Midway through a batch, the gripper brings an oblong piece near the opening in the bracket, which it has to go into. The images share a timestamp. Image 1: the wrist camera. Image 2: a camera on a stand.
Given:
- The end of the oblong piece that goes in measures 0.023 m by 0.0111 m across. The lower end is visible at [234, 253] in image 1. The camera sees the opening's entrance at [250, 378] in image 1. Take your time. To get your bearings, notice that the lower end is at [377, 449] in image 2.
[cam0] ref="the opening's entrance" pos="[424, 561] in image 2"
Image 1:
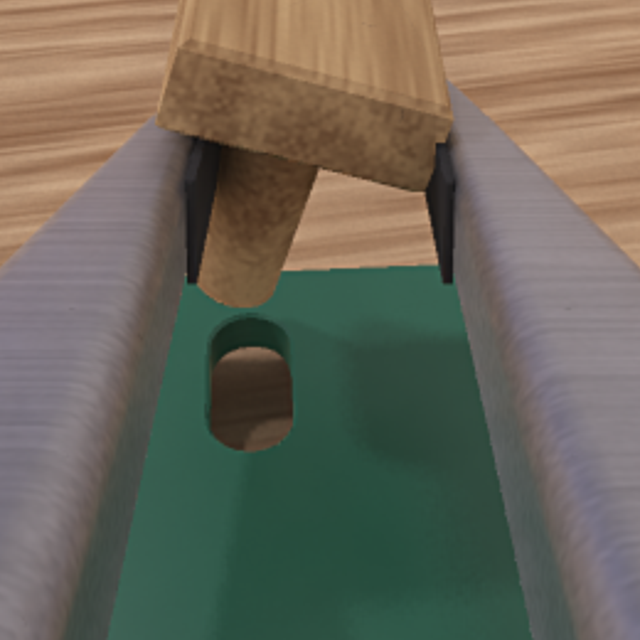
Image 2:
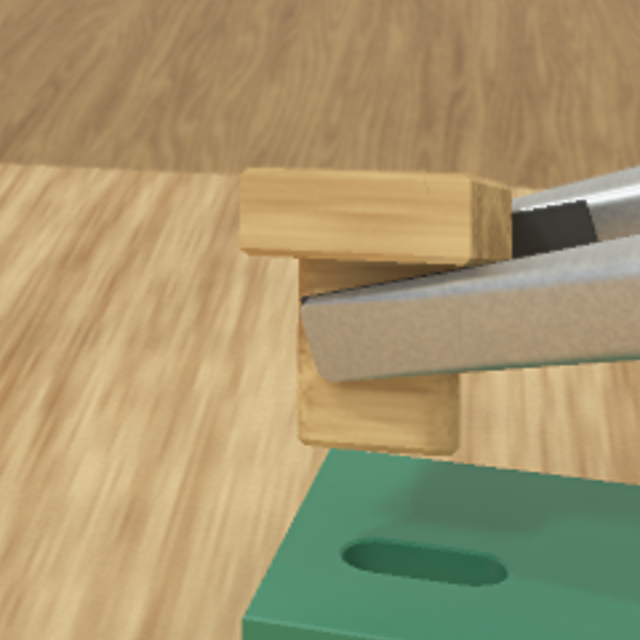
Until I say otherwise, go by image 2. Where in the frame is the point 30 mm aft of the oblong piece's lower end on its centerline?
[378, 237]
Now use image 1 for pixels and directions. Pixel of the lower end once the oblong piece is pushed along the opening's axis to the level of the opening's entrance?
[237, 342]
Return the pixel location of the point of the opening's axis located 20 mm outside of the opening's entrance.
[246, 267]
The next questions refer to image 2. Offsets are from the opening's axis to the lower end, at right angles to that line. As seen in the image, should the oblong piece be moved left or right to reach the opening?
Right
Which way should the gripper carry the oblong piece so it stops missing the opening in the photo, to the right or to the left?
It should carry it to the right.
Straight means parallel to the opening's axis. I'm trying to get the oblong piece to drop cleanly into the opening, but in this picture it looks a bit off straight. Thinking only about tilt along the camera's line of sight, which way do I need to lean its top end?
Toward the camera
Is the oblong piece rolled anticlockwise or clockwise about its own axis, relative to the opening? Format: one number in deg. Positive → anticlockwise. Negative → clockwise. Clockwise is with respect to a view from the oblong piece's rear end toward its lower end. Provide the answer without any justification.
-3
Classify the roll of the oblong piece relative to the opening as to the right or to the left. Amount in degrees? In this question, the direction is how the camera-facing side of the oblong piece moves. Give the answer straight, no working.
Left, 3°
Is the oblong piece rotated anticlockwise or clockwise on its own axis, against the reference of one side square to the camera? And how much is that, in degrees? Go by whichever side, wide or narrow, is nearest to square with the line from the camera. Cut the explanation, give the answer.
Clockwise, 13°
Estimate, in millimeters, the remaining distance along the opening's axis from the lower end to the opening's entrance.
16.6 mm
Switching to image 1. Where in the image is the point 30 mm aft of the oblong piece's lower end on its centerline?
[298, 68]
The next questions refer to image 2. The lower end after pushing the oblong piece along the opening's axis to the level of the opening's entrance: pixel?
[376, 559]
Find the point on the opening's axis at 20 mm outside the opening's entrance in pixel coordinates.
[425, 427]
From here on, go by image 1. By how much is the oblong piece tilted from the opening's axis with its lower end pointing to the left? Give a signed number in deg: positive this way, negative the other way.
17
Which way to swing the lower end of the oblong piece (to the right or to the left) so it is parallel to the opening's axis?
Right
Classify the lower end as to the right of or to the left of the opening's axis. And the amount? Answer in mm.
Left, 1.6 mm
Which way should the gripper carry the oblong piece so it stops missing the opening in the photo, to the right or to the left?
It should carry it to the right.
